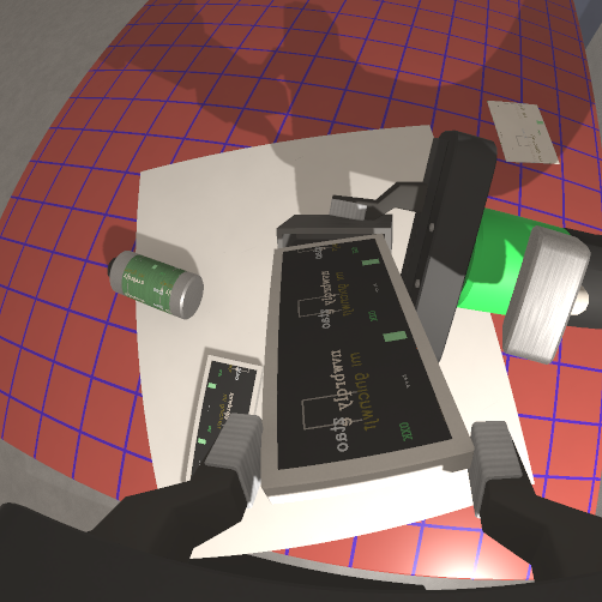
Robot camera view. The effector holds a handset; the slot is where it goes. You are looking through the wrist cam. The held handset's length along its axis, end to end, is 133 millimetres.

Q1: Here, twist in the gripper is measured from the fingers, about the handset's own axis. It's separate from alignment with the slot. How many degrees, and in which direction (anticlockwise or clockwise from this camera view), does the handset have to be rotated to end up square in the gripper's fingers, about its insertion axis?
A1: 3°, clockwise
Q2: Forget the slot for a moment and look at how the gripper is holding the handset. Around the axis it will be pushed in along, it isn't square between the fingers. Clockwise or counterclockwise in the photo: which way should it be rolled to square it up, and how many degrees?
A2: clockwise, 3 degrees
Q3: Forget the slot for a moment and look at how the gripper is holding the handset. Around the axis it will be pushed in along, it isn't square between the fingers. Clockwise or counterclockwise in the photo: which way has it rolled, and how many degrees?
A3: counterclockwise, 3 degrees
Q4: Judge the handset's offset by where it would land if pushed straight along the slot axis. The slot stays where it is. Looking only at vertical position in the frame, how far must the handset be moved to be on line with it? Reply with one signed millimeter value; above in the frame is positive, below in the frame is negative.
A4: -1.1 mm
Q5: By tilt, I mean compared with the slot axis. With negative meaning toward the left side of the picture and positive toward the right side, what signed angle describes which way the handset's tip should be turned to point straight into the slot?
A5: +13°
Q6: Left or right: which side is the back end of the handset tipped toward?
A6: Right
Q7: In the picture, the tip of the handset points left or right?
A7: left
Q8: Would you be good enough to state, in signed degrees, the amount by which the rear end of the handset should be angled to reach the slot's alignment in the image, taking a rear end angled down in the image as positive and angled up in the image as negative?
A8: -11°
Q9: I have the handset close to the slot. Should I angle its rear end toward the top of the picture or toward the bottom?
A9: Top
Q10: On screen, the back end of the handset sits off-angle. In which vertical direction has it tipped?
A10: Down
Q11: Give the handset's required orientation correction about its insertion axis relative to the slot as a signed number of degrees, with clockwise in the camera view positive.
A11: 4°
